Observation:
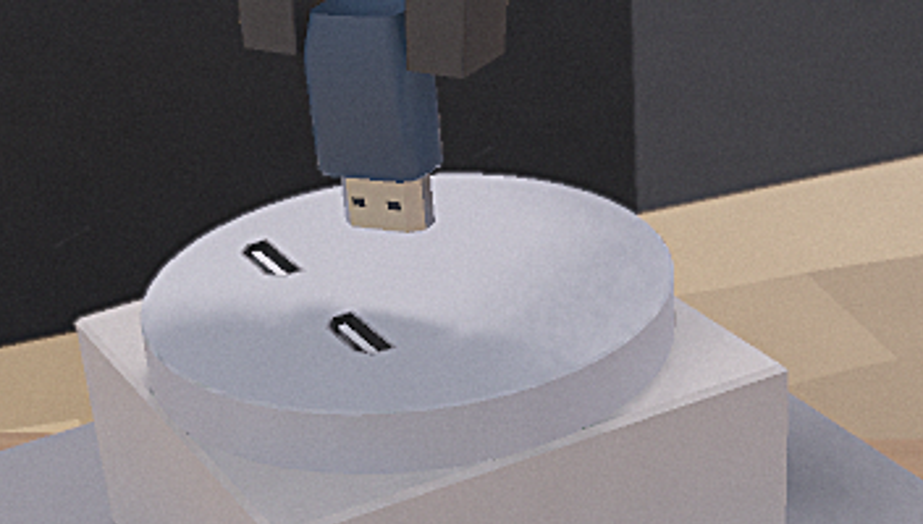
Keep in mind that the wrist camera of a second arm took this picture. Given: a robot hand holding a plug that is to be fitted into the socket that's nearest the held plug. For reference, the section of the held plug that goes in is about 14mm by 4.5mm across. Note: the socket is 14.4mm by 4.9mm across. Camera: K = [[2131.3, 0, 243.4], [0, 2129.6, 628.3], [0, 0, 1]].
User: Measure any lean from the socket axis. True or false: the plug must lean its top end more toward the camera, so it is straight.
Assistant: True
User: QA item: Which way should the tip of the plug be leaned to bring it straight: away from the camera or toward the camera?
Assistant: The tip should be leaned 2.3° away from the camera.
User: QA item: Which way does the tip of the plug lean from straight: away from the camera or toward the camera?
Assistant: The tip leans 2.3° toward the camera.
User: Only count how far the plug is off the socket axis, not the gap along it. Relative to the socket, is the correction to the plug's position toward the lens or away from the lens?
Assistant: Toward the lens
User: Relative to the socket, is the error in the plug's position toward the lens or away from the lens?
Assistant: Away from the lens
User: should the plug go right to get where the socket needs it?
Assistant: no
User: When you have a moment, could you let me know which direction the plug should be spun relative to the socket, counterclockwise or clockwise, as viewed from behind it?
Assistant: Clockwise
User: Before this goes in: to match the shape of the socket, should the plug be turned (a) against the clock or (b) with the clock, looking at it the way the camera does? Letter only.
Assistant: b
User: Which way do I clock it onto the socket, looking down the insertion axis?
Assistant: Clockwise
